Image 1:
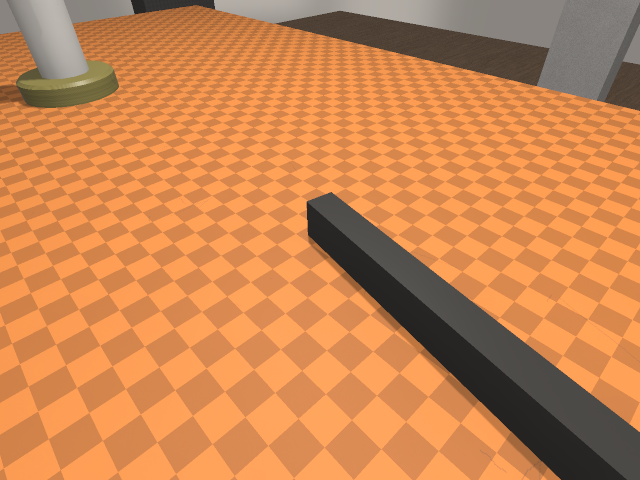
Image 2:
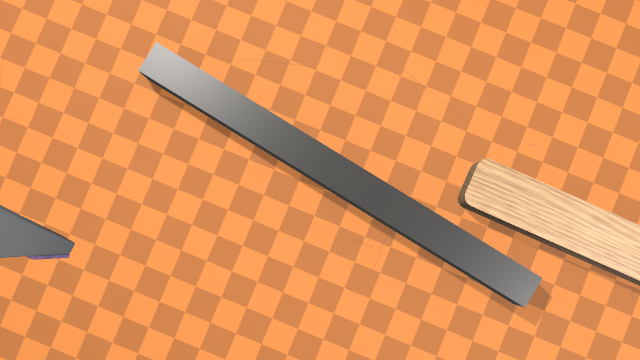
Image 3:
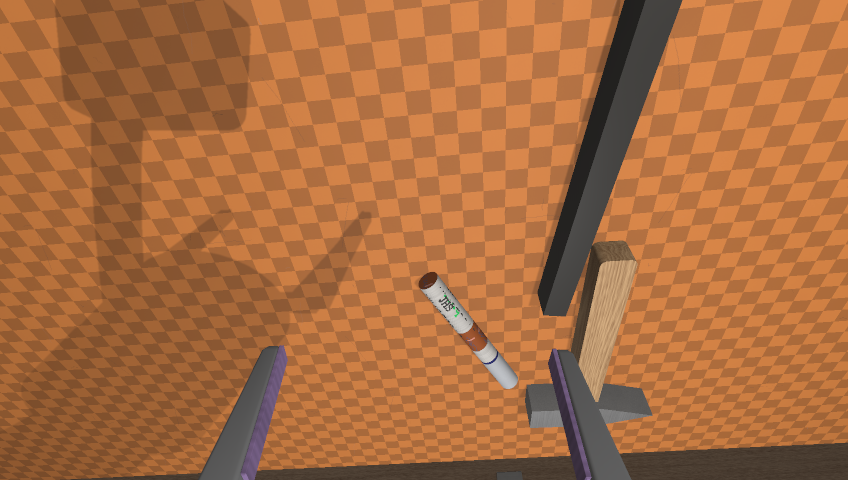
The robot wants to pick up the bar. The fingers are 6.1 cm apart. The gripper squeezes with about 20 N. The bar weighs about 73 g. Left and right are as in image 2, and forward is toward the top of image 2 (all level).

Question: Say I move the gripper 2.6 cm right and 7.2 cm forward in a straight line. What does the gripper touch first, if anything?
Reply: Nothing
